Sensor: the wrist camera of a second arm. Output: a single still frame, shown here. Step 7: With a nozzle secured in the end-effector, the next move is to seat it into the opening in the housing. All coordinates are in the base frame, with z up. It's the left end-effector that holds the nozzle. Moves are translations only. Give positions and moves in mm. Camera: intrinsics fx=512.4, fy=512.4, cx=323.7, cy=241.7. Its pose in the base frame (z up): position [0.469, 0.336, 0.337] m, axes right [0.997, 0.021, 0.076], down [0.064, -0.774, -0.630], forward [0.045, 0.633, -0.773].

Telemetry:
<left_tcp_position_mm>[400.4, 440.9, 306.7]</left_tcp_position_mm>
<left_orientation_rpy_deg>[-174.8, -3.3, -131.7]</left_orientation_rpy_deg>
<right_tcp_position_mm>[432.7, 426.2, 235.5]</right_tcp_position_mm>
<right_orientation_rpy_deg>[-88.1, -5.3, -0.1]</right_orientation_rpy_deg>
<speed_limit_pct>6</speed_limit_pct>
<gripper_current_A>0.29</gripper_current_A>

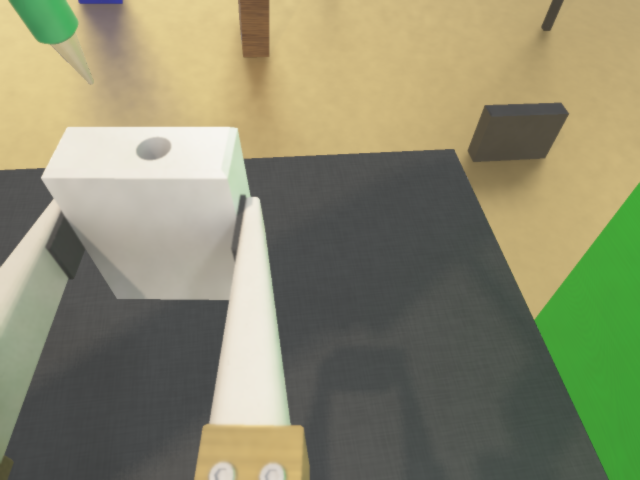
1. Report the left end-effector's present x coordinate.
400.4

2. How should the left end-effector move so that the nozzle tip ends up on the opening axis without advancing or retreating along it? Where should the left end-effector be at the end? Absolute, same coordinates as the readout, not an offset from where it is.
[422.4, 415.8, 308.3]
